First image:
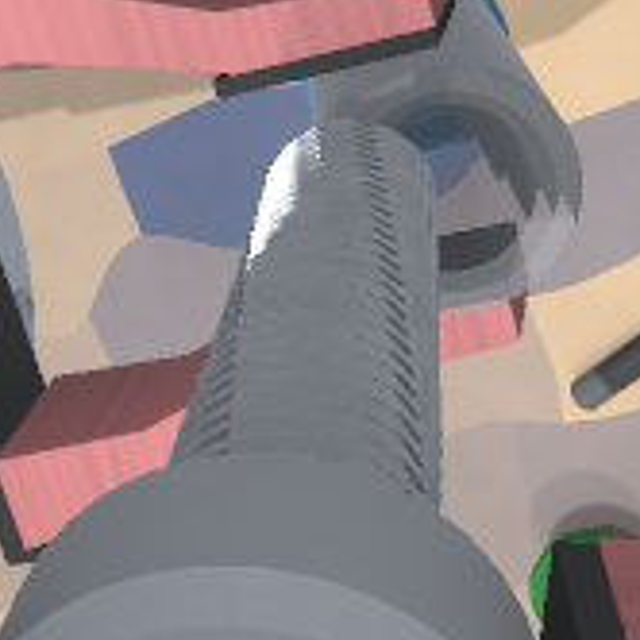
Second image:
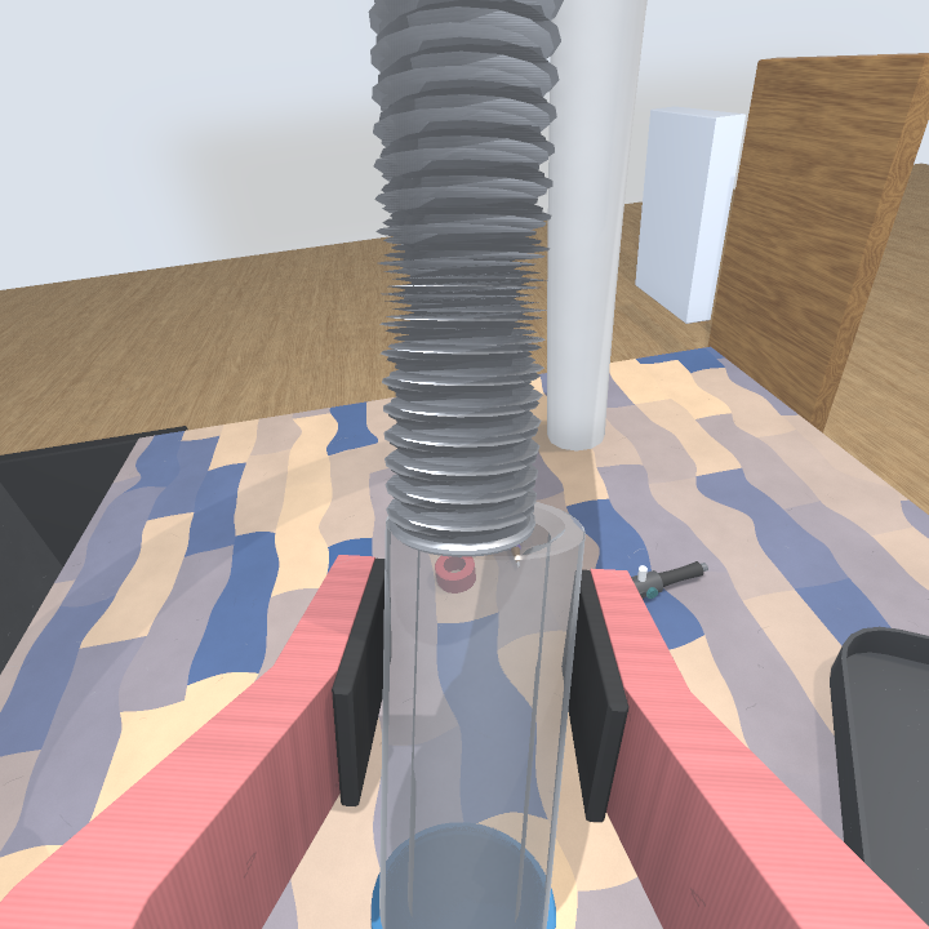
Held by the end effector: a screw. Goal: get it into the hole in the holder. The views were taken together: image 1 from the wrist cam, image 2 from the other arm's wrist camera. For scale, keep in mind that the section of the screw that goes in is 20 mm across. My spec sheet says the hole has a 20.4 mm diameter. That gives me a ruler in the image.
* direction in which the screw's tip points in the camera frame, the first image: [0.12, -0.29, 0.95]
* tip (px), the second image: (461,526)
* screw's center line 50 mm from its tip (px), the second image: (464,95)
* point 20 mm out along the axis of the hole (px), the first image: (469,250)
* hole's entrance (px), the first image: (450,194)
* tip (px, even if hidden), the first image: (351,199)
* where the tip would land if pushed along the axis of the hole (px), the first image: (350,193)
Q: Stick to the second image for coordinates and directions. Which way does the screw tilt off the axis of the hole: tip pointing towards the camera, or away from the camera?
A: away
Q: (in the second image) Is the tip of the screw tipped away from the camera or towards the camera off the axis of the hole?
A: away
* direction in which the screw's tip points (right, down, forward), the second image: [-0.01, 0.96, 0.29]
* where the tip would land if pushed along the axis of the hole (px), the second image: (460,544)
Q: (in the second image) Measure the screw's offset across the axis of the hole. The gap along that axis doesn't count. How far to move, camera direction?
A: 11 mm away from the camera.
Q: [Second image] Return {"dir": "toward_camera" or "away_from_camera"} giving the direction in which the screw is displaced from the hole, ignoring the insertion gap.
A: {"dir": "toward_camera"}
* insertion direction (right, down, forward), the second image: [-0.05, 0.98, 0.22]
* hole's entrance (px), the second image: (485,519)
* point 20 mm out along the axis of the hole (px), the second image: (492,389)
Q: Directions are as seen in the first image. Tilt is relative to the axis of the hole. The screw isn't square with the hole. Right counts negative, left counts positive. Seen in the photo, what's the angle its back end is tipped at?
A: 4.8°
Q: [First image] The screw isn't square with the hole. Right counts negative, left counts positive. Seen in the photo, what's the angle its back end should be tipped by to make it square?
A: -4.8°
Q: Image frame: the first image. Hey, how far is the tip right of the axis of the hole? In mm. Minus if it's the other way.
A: -11
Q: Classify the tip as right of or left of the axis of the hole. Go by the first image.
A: left
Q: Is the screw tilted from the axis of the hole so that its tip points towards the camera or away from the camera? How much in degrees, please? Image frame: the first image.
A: away, 1.9°
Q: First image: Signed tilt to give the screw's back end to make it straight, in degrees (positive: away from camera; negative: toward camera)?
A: +1.9°
